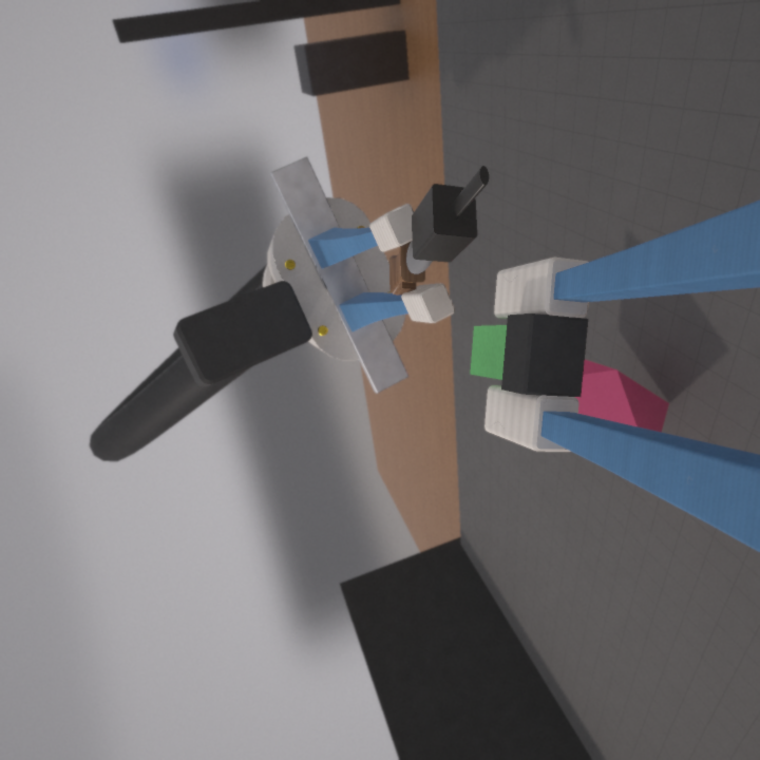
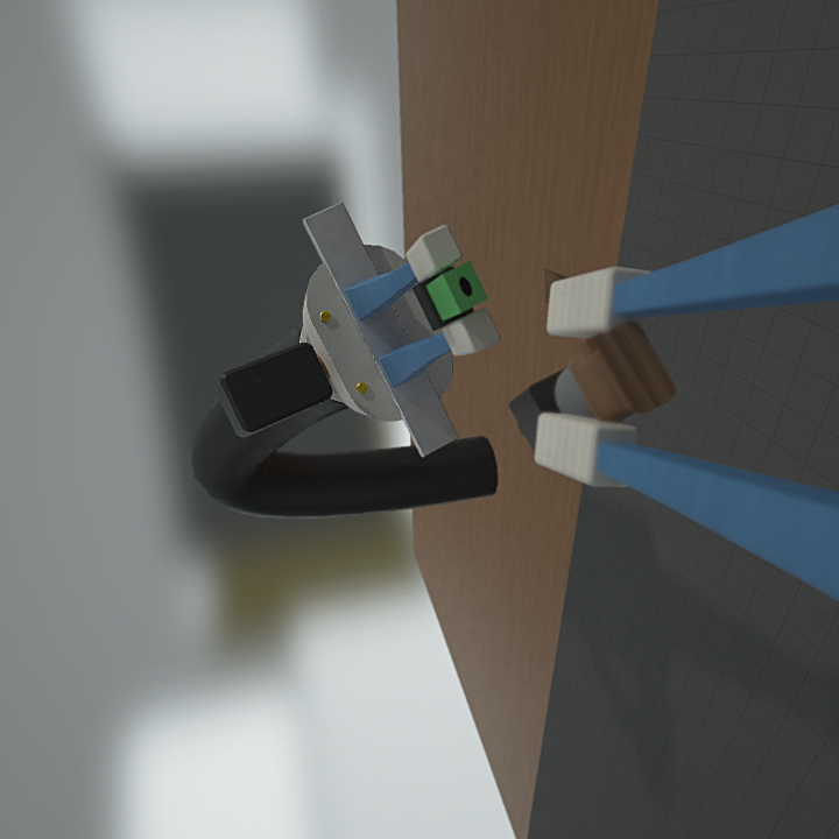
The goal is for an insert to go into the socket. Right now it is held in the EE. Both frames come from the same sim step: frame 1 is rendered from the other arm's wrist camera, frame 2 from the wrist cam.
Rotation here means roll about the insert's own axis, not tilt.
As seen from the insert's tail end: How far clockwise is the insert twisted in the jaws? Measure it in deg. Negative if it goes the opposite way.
-30
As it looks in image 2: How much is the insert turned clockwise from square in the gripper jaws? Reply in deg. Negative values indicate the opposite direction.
-30
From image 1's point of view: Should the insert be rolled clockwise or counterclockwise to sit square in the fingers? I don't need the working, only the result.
counterclockwise
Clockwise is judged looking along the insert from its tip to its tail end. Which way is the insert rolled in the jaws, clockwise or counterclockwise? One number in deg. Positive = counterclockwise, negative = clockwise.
-30
